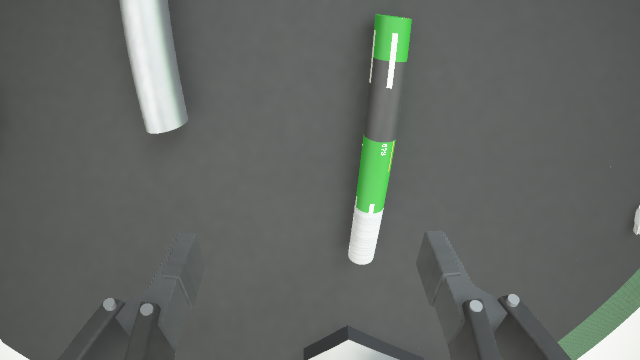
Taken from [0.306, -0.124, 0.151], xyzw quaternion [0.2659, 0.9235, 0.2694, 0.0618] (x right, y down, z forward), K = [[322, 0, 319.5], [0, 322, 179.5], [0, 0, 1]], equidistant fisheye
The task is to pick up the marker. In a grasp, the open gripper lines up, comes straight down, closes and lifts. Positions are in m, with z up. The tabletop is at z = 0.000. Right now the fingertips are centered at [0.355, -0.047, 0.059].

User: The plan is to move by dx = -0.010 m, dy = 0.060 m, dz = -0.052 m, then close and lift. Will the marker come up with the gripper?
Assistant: Yes.

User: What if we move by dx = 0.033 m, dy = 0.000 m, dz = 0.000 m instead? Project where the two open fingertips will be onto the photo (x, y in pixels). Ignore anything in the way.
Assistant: [155, 274] and [349, 279]

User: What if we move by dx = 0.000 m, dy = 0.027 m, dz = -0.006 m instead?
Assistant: [245, 276] and [434, 271]

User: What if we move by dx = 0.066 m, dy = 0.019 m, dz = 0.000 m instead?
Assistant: [149, 311] and [311, 321]

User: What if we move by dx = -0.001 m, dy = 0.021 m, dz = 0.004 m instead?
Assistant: [235, 285] and [439, 280]
